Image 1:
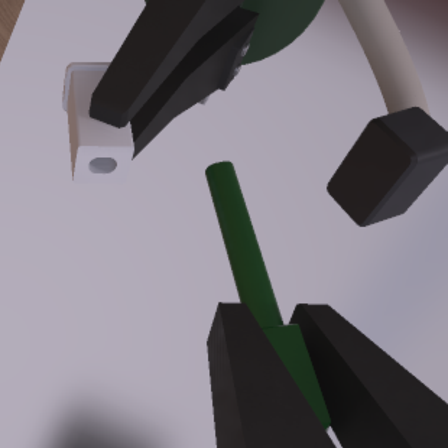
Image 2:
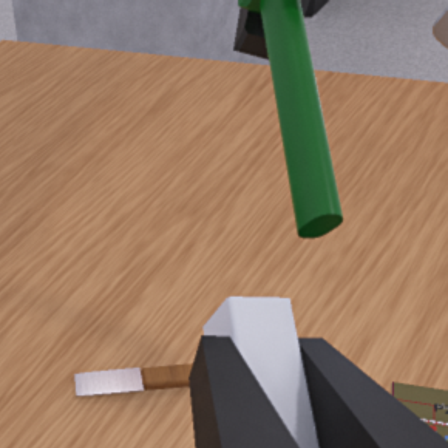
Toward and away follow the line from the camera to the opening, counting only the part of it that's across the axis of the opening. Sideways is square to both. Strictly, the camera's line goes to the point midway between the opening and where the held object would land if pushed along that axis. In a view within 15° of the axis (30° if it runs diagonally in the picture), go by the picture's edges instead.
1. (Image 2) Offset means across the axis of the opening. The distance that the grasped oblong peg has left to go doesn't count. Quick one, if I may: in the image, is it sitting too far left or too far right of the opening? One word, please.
right

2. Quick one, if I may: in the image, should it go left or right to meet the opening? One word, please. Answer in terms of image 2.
left

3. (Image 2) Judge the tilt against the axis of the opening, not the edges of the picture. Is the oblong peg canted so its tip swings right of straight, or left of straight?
Left

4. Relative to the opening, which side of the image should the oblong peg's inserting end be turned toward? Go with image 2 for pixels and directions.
Right

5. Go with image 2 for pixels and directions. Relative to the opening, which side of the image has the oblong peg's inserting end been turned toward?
Left

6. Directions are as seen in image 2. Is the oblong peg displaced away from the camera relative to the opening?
No
